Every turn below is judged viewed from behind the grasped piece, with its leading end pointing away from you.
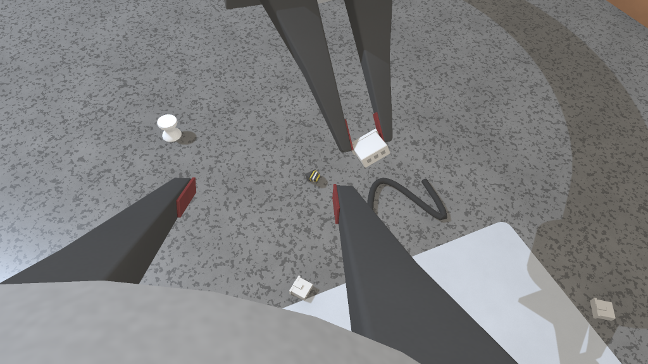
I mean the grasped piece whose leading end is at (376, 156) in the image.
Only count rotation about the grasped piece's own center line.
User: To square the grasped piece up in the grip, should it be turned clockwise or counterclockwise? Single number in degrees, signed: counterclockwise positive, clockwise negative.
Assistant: 21
